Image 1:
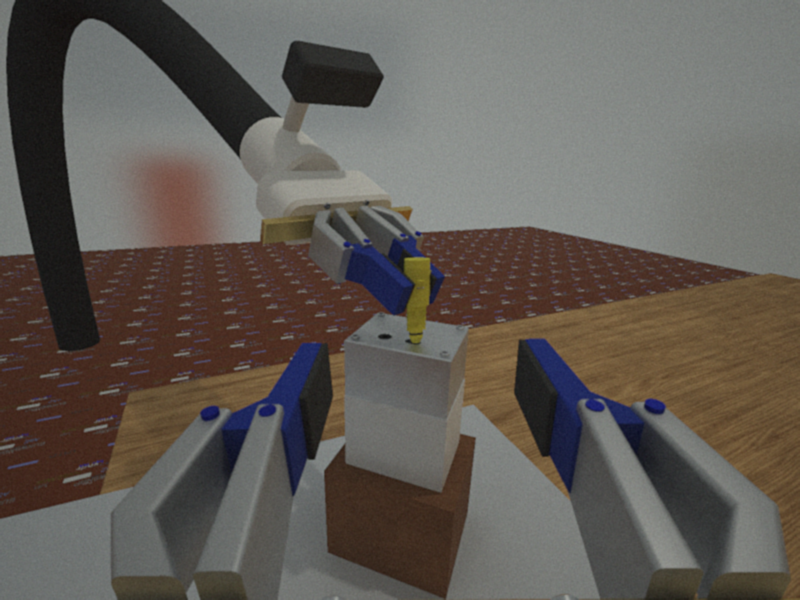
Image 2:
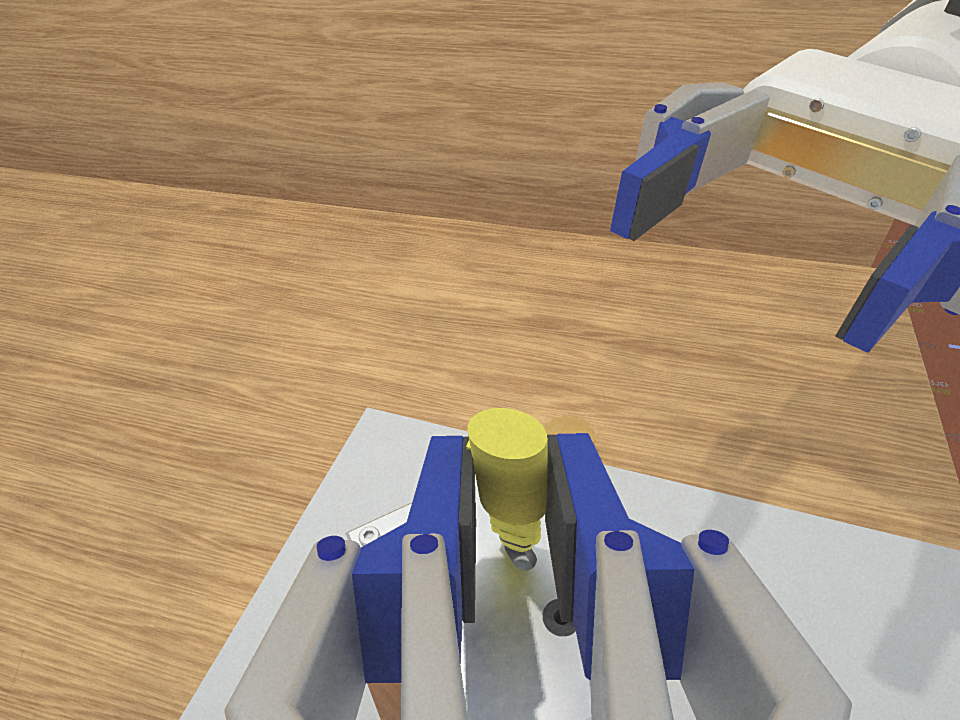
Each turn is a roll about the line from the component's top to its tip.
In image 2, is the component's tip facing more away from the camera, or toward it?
Away
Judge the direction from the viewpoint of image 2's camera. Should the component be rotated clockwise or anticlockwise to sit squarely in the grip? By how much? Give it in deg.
21° anticlockwise
